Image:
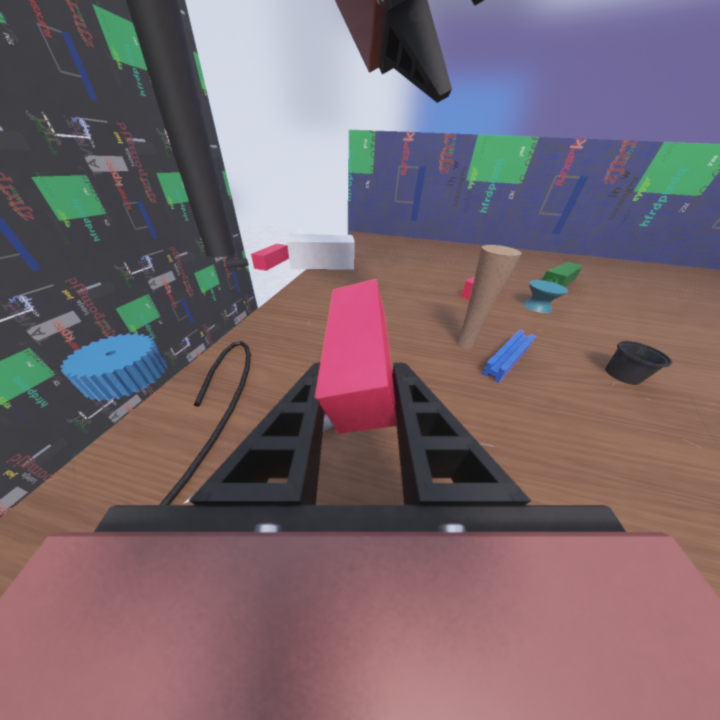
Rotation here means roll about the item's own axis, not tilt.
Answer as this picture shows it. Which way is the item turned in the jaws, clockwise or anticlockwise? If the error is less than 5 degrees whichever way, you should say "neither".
anticlockwise
